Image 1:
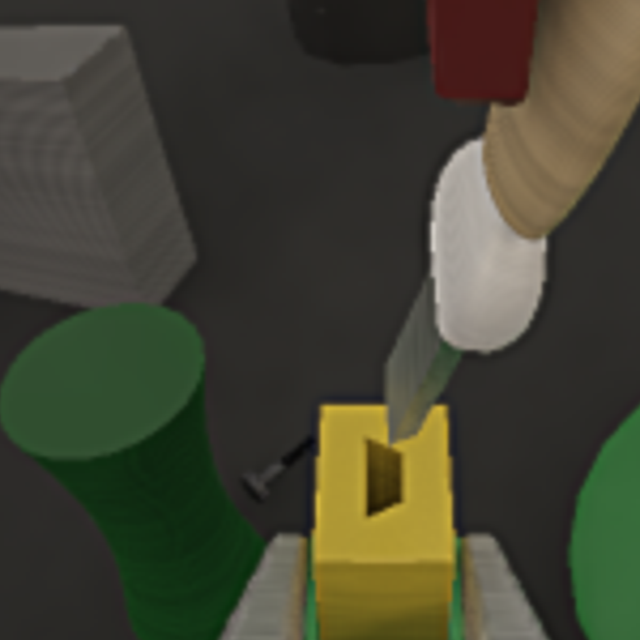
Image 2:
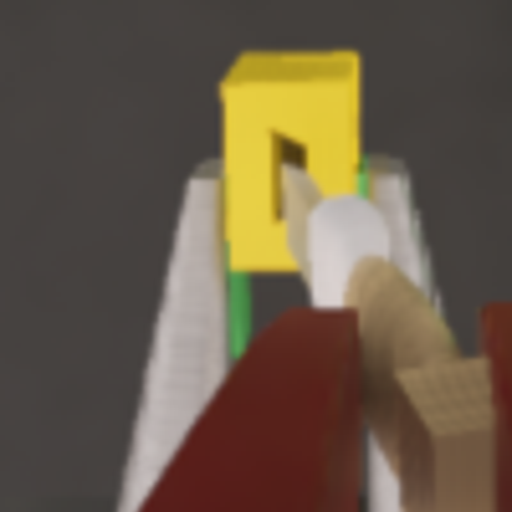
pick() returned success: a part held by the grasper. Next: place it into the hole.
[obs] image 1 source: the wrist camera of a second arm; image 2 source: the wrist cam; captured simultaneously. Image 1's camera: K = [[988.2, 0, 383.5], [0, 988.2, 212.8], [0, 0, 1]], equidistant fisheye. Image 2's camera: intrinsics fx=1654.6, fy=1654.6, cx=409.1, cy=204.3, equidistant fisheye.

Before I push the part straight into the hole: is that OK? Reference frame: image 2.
No. Tilt the part's rear end 16° to the left and 7° toward the top of the picture, pivoting on its tip. Twist it 3° clockwise, as seen from its rear end. Shift the part 2 mm to the left. Then push it straight in.
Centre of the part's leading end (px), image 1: (400, 409)
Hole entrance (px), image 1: (383, 476)
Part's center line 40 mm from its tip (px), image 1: (554, 99)
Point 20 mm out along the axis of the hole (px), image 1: (383, 344)
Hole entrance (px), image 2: (289, 176)
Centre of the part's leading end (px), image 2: (296, 202)
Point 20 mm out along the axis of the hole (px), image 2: (275, 217)
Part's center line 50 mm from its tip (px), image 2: (427, 415)
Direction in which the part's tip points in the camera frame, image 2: [-0.27, -0.34, 0.90]
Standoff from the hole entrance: 11 mm
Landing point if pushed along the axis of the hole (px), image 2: (303, 179)
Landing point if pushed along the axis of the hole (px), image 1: (399, 479)
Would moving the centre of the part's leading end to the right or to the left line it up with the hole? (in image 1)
Left
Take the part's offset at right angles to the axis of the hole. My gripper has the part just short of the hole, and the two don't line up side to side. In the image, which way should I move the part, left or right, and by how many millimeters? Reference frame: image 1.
Left, 2 mm
